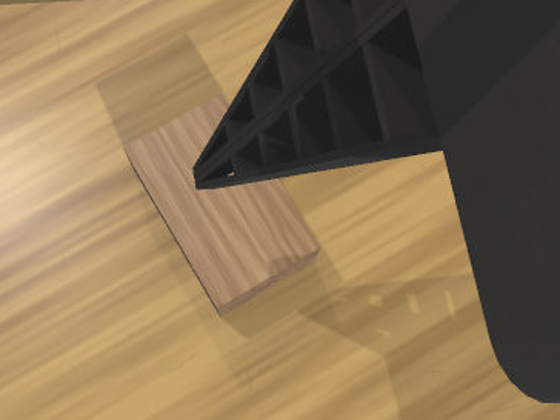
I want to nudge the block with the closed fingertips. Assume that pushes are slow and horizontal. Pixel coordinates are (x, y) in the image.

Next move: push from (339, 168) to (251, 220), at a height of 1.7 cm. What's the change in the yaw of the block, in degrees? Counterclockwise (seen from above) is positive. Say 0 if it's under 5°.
-19
